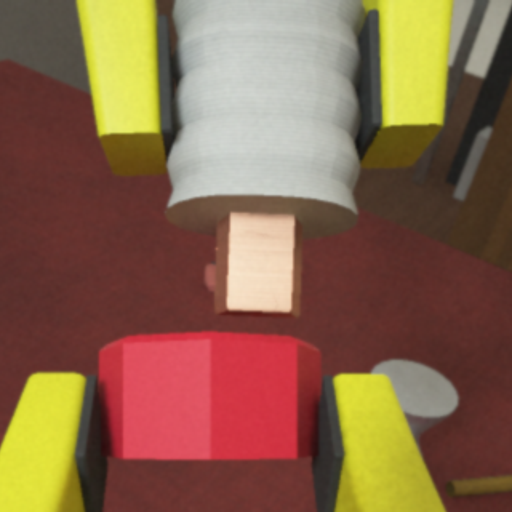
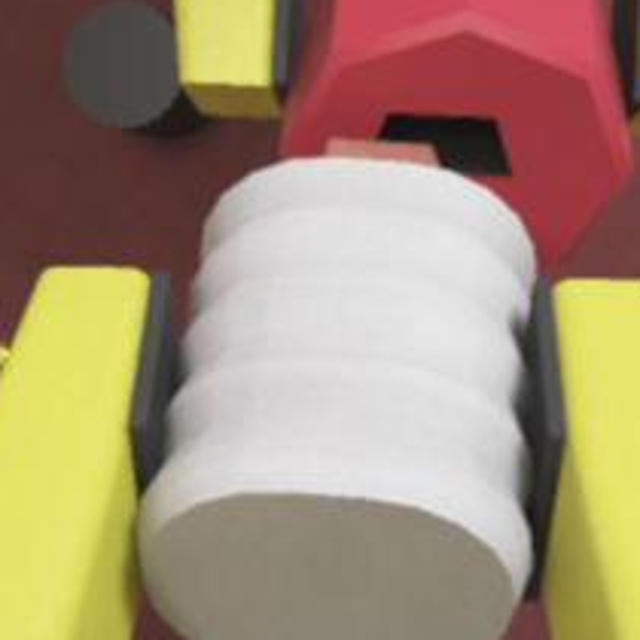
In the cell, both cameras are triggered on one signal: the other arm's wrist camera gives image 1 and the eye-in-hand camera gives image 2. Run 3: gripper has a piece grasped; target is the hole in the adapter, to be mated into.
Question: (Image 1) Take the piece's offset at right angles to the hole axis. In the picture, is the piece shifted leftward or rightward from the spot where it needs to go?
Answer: It's shifted rightward.

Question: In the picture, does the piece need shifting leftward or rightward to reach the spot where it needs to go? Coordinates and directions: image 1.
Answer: It needs shifting leftward.

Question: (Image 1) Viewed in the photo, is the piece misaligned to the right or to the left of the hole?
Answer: Right

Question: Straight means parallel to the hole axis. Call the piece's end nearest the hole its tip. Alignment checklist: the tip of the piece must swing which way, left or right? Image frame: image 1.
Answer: right

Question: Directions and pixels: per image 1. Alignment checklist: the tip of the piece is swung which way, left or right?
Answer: left

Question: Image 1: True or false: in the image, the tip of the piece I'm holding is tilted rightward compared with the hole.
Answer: False
